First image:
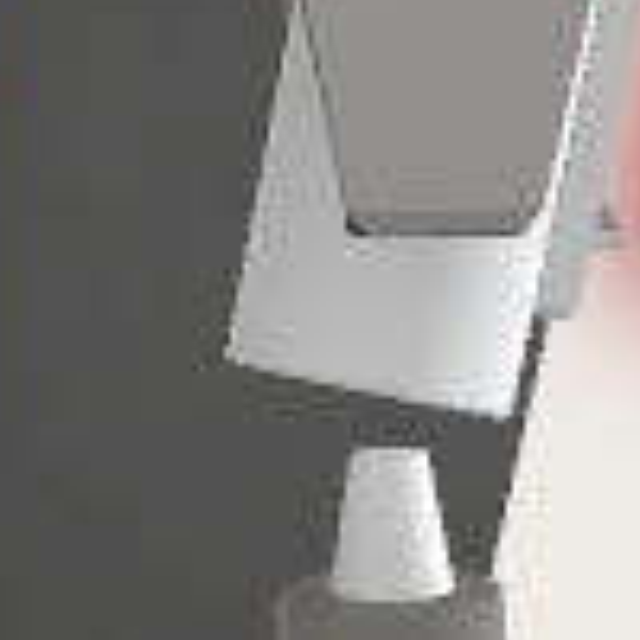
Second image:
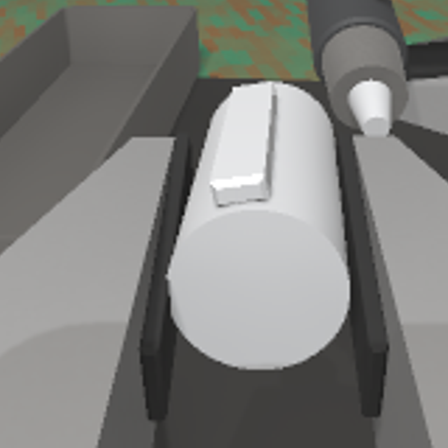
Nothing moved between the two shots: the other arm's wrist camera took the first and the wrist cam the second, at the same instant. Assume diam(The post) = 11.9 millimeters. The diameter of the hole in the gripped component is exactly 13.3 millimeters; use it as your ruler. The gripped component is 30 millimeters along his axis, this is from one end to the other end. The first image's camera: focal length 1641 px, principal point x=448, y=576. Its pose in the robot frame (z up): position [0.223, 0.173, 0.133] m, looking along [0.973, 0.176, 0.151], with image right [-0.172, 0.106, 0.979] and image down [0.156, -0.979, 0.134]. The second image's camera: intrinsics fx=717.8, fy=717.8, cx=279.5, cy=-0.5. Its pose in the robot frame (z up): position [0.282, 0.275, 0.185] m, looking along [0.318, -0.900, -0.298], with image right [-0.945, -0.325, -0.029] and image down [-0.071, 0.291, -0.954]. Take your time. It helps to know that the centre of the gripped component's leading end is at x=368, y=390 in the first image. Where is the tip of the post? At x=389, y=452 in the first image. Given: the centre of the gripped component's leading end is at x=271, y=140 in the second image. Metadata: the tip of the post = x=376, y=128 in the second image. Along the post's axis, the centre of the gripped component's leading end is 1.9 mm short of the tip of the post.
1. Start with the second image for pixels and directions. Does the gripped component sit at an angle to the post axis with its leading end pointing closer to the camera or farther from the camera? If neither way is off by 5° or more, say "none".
farther

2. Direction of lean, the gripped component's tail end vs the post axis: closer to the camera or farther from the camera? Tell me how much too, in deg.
closer, 13°
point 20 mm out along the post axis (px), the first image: x=380, y=11
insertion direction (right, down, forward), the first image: [0.01, 0.98, 0.19]
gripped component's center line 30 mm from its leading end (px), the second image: x=257, y=291
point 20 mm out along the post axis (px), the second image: x=403, y=245
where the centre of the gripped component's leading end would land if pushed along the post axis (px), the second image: x=270, y=130
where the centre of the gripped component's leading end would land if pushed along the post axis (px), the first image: x=369, y=424
